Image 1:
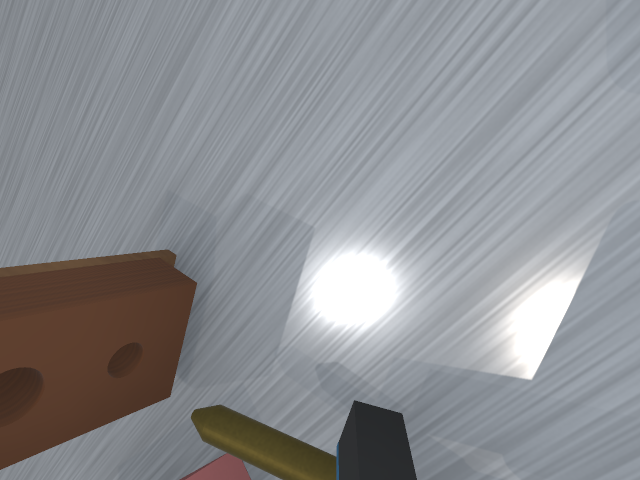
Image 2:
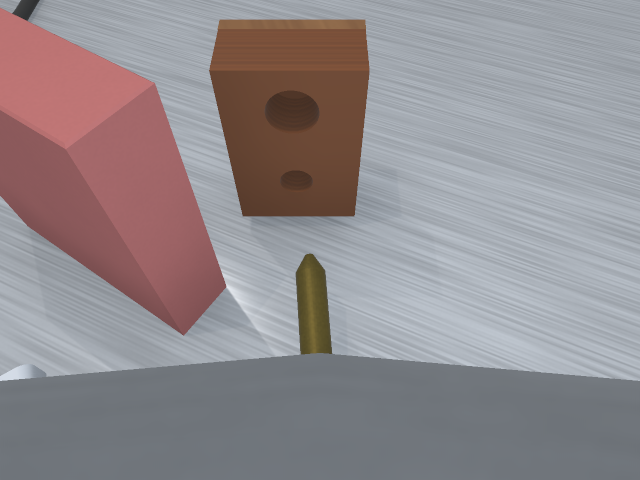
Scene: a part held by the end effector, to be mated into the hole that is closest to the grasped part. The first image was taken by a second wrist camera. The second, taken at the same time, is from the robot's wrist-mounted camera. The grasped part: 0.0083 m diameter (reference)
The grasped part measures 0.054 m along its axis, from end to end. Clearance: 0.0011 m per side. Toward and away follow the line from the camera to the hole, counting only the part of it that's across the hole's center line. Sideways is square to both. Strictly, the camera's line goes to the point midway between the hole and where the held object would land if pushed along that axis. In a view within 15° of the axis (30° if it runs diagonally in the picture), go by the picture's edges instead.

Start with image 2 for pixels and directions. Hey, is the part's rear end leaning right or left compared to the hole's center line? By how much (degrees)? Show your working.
Tip at (309, 254)
20 mm back along its center line: (314, 326)
If it were straight, that would be at (308, 320)
The difference has a component of 6.7 px right
At about 3.82 px/mm, that's 6.7 / 3.82 = 1.8 mm
Its rear end leans asin(1.8 / 20) = 5° that way, so its tip points left
Answer: Right, 5 degrees
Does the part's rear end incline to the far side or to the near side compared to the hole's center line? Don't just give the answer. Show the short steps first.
If it were straight, the part would be seen about 58° from end-on
It's seen about 73° from end-on
Its rear end leans 73 - 58 = 15° to the far side, so its tip points to the near side
Answer: Far side
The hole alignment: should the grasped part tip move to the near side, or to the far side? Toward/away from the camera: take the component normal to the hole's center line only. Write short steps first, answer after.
Image 2: tip at (309, 254), hole at (296, 181)
Image 1: tip at (193, 414), hole at (126, 360)
Let g be the gap along the axis, d the offset away from image 2's camera, and s the offset to the right in image 2
s ≈ 4.4 mm
In image 2 it looks 20.3 mm out along the axis: 0.75 g + 0.66 d - 0.01 s = 20.3
In image 1 it looks -1.1 mm across the axis (down is positive): -0.71 d - 0.7 s = -1.1
Solving: g = 29.6 mm, d = -2.8 mm
Answer: Far side
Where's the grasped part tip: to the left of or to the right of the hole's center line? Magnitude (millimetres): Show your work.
Tip at (309, 254), hole at (296, 181)
Gap along the axis ≈ 29.4 mm
Pushed straight in, it lands at (310, 176)
Its miss has a component of 13.8 px right
Scale that way ≈ 3.14 px/mm
Offset = 13.8 / 3.14 = 4.4 mm
Answer: Right, 4.4 mm
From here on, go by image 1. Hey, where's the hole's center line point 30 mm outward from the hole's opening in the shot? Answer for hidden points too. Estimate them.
(200, 427)
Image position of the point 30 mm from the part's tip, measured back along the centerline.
(315, 470)
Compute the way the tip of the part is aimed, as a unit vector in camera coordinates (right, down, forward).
[-0.92, -0.29, 0.28]
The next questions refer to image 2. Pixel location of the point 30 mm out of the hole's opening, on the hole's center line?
(293, 261)
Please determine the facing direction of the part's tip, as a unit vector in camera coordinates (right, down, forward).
[-0.08, -0.94, 0.32]
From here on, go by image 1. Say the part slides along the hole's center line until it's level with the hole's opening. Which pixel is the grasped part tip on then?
(120, 348)
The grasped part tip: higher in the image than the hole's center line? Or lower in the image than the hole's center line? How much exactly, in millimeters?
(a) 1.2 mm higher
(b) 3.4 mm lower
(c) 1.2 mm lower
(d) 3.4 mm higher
a
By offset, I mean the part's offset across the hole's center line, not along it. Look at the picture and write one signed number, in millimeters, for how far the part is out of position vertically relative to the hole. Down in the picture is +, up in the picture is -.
-1.2 mm
